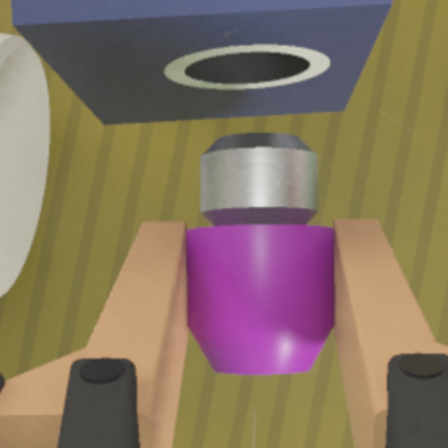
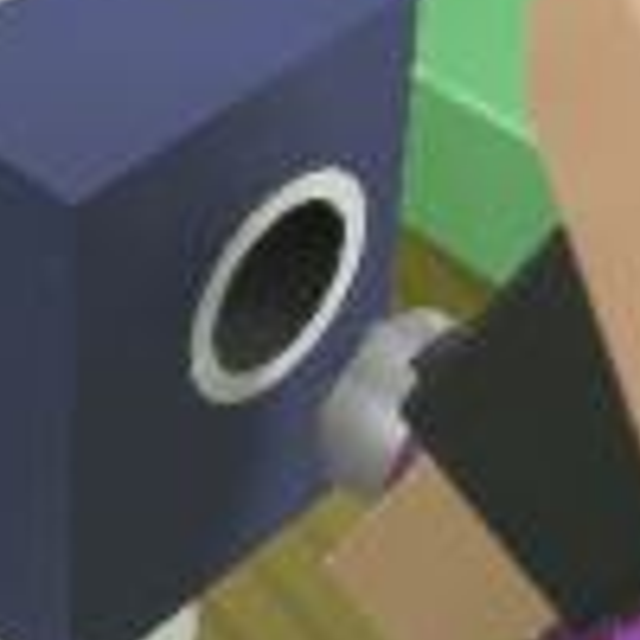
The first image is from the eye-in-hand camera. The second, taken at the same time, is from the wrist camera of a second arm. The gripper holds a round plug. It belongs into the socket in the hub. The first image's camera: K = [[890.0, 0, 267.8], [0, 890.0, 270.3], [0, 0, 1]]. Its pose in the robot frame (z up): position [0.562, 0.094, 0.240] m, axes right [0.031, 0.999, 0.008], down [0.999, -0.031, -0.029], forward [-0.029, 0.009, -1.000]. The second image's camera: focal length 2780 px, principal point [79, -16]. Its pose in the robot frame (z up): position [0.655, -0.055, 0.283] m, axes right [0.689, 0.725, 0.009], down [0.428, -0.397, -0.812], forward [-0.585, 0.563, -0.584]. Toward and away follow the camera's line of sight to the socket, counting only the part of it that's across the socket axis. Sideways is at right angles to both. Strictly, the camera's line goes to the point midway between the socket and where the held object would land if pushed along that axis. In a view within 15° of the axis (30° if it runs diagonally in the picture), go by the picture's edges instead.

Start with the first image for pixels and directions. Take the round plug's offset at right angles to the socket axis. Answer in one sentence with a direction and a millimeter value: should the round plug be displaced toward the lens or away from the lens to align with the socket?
It should be displaced 6.0 mm toward the lens.

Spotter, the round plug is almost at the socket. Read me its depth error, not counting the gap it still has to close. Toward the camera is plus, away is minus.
-6.0 mm

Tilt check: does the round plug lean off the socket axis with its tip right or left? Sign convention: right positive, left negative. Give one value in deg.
+2.6

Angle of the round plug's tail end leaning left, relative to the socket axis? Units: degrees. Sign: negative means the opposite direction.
+2.6

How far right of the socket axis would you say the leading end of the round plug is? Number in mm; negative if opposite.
+1.1

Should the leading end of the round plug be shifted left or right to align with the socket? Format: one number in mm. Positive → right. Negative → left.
-1.1
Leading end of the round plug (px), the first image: [258, 139]
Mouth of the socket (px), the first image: [247, 68]
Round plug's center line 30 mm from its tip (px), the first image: [261, 334]
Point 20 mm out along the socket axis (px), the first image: [255, 203]
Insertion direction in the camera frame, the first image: [-0.06, -1.00, 0.03]
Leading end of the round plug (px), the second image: [361, 379]
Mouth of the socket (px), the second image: [279, 287]
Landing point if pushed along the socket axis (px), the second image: [284, 328]
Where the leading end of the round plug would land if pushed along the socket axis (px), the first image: [255, 78]

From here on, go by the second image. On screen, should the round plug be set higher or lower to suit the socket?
higher

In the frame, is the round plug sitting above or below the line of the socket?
Below
